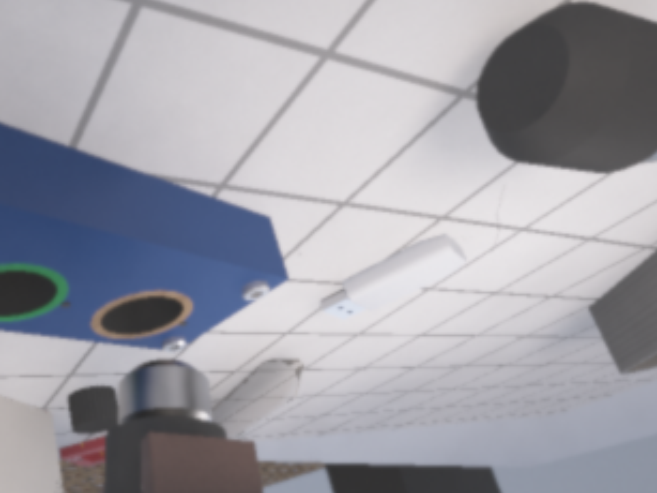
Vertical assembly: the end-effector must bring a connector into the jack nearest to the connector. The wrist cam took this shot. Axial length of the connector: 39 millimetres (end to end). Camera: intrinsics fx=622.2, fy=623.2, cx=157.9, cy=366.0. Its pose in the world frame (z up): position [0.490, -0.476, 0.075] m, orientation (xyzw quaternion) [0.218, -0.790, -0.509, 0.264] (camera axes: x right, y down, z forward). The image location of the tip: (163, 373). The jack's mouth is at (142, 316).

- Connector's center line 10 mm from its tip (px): (165, 418)
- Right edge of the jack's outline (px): (183, 307)
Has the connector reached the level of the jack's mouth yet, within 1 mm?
No
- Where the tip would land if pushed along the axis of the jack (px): (148, 303)
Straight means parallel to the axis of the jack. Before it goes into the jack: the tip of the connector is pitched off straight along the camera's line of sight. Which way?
Away from the lens
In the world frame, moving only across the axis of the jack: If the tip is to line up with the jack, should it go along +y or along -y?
+y
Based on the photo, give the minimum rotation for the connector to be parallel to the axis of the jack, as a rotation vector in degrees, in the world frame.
[2, -11, 0]
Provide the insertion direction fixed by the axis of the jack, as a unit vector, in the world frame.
[0.00, 0.00, -1.00]
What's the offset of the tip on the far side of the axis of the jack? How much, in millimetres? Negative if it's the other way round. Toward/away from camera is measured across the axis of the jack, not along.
-5.6
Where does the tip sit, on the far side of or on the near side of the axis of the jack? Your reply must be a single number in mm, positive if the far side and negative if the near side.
-5.6
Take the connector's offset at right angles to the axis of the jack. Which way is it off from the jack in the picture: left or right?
Right
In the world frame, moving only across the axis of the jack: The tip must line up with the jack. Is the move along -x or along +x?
-x
